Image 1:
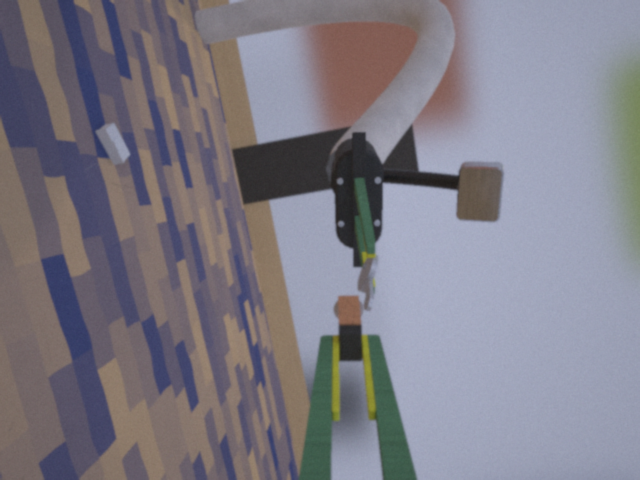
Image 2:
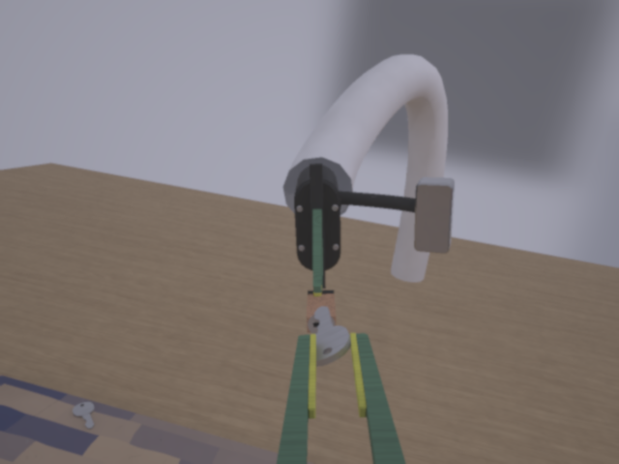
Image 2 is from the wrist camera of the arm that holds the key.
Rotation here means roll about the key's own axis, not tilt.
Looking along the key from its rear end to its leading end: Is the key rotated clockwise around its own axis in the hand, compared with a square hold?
no
